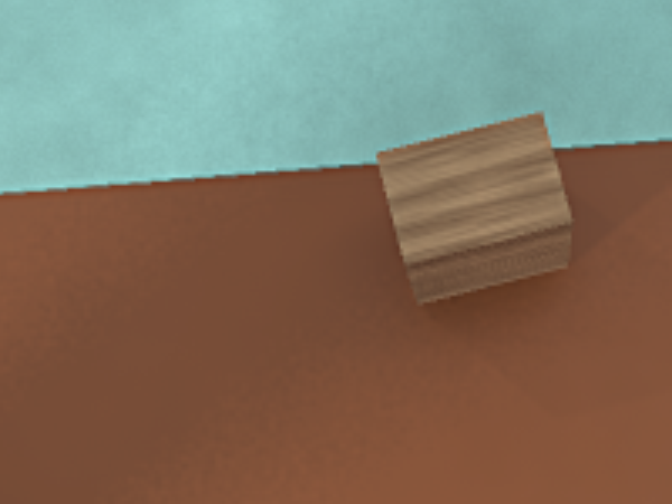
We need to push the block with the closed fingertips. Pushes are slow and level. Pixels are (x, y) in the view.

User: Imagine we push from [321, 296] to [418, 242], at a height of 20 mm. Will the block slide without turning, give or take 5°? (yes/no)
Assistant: yes
